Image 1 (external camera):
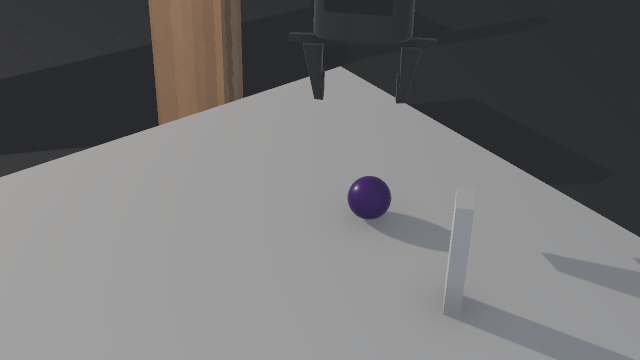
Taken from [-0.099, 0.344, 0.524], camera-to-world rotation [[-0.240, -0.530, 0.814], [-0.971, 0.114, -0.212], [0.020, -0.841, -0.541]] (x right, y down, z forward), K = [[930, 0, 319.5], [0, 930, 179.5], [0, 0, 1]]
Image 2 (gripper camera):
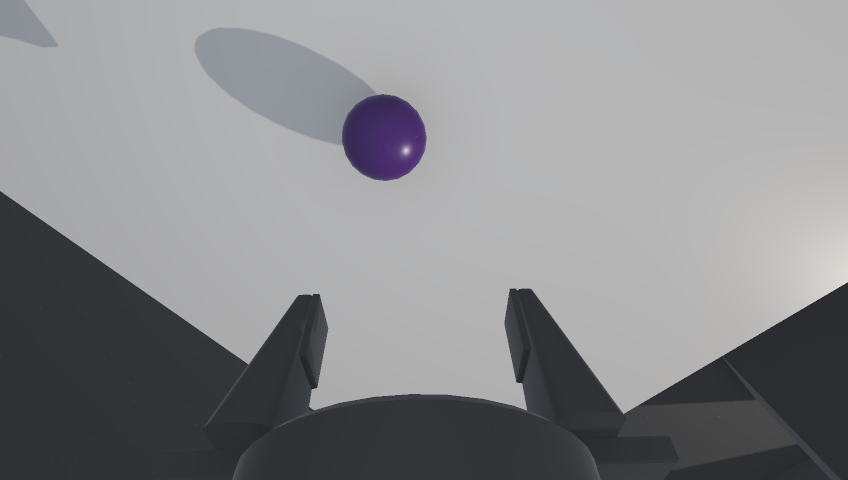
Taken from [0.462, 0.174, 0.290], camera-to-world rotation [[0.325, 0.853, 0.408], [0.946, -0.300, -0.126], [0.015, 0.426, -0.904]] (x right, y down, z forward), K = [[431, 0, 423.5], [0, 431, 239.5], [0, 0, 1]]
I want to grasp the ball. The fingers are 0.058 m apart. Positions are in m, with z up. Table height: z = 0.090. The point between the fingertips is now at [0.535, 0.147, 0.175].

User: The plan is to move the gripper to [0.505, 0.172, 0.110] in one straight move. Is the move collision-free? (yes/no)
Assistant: no

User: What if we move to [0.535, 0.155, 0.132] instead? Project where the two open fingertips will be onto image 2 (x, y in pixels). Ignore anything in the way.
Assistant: [360, 245] and [503, 241]

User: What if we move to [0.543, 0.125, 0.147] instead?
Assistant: [294, 300] and [442, 295]
